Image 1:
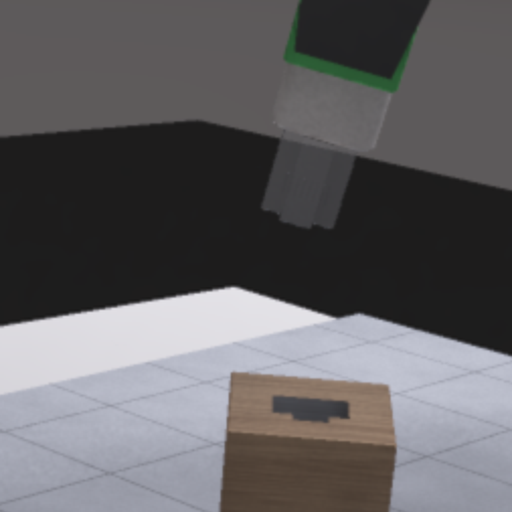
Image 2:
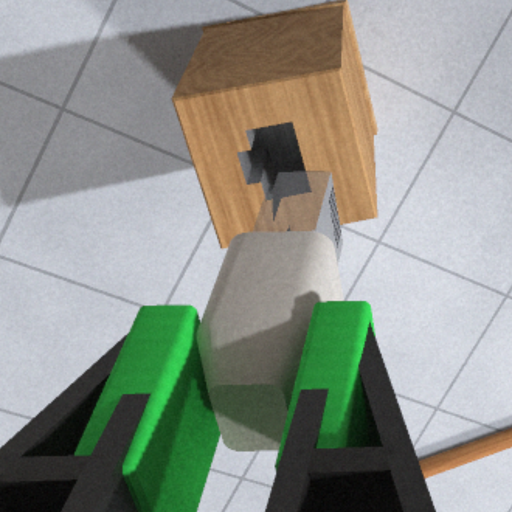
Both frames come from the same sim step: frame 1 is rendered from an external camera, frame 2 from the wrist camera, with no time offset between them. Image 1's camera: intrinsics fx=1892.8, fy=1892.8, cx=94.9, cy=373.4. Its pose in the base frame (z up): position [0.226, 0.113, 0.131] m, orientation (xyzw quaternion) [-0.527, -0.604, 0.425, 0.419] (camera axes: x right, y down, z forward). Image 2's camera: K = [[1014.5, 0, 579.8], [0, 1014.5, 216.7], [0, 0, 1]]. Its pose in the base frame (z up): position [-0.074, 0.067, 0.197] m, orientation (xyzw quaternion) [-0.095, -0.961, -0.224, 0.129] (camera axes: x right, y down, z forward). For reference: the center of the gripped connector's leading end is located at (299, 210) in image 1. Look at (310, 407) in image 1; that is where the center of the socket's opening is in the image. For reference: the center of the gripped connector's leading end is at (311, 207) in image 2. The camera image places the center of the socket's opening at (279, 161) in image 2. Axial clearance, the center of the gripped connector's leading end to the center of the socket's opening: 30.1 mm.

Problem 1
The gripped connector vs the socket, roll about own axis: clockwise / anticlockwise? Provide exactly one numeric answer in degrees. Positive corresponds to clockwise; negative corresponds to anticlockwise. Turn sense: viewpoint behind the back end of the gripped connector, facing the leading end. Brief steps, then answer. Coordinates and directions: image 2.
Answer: Across its leading end, its midline runs from (277, 207) to (346, 206)
Matched to the socket, that would run from (278, 211) to (345, 203)
So it's rolled about 6° clockwise
=> 6
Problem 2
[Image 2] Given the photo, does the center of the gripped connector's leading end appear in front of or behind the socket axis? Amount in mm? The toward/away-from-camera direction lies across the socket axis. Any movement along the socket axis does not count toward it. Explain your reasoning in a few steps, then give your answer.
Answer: Image 2: leading end at (311, 207), socket at (279, 161)
Image 1: leading end at (299, 210), socket at (310, 407)
Let g be the gap along the axis, d the offset away from image 2's camera, and s the offset to the right in image 2
s ≈ 5.3 mm
In image 2 it looks 5.1 mm out along the axis: 0.38 g + 0.92 d - 0.04 s = 5.1
In image 1 it looks 30.5 mm out along the axis: 0.92 g - 0.12 d + 0.37 s = 30.5
Solving: g = 30.1 mm, d = -6.7 mm
=> 6.7 mm in front
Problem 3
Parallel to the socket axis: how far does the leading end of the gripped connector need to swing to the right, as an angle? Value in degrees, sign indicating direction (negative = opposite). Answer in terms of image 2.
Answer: -6
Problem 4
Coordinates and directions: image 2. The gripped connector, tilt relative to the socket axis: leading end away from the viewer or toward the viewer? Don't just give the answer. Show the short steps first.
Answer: Leading end at (311, 207)
30 mm back along its center line: (265, 374)
If it were straight, that would be at (301, 327)
The difference has a component of 54.2 px away from the viewer
At about 8.09 px/mm, that's 54.2 / 8.09 = 6.7 mm
Its back end leans asin(6.7 / 30) = 13° that way, so its leading end points toward the viewer
=> toward
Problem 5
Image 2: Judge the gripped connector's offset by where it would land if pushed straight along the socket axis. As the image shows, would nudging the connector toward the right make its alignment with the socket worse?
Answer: Yes
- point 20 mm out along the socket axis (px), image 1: (322, 288)
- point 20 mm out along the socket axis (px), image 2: (269, 215)
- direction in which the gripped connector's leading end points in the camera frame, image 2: [-0.04, -0.60, 0.80]
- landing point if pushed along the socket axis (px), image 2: (318, 126)
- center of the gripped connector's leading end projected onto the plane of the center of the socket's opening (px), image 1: (282, 387)
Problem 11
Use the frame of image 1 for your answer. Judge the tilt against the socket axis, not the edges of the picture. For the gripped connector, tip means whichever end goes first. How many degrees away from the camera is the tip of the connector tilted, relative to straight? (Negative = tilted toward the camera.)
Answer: 10°
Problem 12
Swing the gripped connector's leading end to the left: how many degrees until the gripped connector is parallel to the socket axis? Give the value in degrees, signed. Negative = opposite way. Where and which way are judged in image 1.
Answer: -10
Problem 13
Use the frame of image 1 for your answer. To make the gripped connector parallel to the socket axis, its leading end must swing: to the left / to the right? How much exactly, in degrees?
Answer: 10 degrees right
